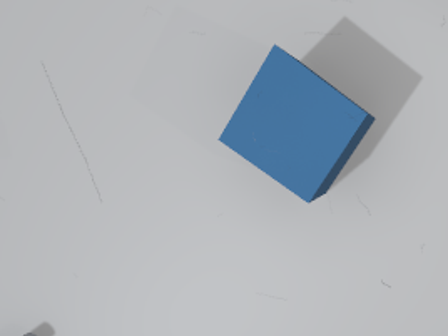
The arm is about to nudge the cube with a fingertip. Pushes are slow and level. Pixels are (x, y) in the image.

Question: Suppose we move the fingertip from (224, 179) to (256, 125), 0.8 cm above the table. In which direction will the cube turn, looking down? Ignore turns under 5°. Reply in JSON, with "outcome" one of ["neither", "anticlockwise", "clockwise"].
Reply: {"outcome": "clockwise"}

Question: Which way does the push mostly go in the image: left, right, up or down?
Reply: up
